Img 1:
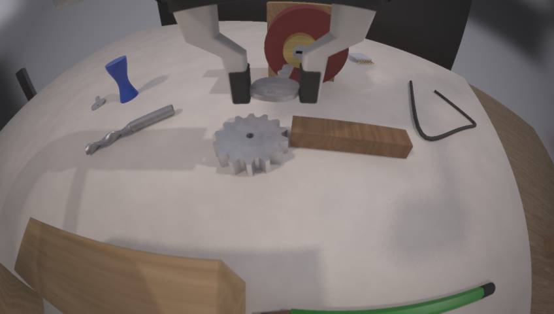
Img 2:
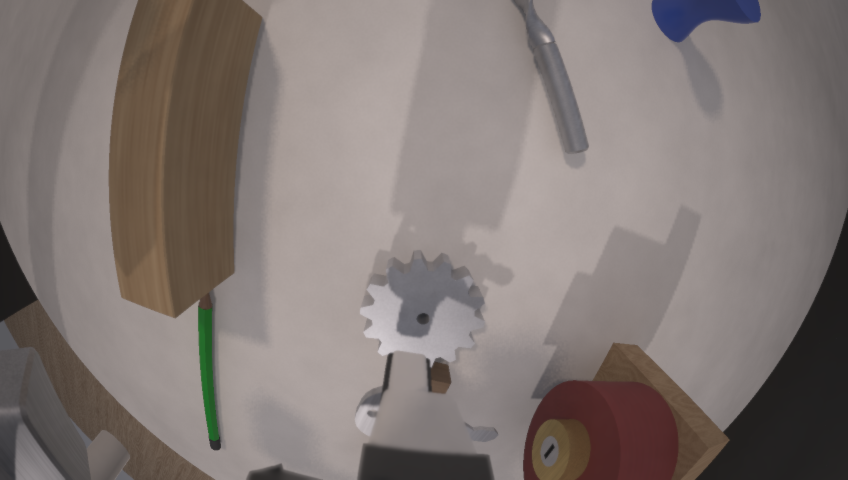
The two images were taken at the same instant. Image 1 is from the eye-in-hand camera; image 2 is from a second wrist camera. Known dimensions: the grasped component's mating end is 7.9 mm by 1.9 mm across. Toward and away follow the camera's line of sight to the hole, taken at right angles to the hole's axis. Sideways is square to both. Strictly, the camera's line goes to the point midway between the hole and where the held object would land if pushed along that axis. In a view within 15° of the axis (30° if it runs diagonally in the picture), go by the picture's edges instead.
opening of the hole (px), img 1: (301, 52)
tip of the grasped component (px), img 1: (288, 65)
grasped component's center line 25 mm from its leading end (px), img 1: (280, 78)
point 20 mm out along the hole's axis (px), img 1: (302, 60)
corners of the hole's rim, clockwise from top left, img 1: (295, 50), (306, 51), (306, 54), (295, 53)
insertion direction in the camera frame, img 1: [0.04, -0.74, 0.67]
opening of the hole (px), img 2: (549, 451)
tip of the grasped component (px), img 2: (496, 435)
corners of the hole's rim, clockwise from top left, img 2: (553, 442), (555, 447), (545, 459), (543, 455)
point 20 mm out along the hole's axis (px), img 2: (507, 452)
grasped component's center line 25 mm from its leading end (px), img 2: (436, 425)
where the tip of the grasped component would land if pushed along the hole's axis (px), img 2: (559, 435)
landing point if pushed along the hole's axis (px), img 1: (288, 52)
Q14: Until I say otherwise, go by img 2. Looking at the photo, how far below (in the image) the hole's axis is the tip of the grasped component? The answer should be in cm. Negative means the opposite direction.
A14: -0.70
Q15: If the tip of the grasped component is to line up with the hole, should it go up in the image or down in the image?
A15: down
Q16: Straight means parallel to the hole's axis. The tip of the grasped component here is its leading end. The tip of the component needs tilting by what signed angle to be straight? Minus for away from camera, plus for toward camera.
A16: +10°
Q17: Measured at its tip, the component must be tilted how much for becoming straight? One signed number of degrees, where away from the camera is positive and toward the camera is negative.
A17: -10°
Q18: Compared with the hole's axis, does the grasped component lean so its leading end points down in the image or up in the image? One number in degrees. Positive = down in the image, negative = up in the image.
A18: 4
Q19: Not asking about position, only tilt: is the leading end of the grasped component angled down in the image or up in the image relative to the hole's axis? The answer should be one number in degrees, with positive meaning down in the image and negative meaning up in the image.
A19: 4
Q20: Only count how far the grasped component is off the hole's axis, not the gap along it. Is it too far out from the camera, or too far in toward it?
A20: Too far in toward the camera, 7.4 mm.
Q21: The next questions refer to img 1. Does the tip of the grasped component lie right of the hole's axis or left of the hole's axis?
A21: left
